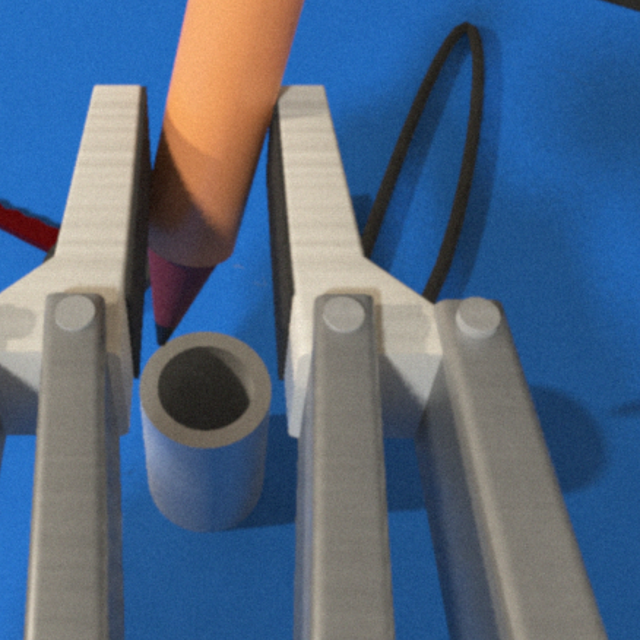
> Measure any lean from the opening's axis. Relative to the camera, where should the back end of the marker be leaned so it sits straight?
Toward the camera
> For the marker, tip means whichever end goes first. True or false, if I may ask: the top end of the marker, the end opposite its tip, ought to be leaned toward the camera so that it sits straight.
True
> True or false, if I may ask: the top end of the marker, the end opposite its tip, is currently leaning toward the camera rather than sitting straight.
False
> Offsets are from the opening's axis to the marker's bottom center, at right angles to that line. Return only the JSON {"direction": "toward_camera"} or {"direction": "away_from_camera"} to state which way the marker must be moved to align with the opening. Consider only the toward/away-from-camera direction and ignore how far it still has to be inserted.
{"direction": "toward_camera"}
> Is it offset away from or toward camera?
Away
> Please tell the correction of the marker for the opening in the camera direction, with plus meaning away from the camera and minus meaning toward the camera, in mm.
-2.5 mm
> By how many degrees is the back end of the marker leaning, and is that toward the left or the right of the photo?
13°, toward the right.
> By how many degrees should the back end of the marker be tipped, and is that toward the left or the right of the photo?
13°, toward the left.
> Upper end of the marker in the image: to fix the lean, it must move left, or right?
left
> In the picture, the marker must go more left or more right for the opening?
More right
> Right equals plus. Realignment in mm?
7.7 mm
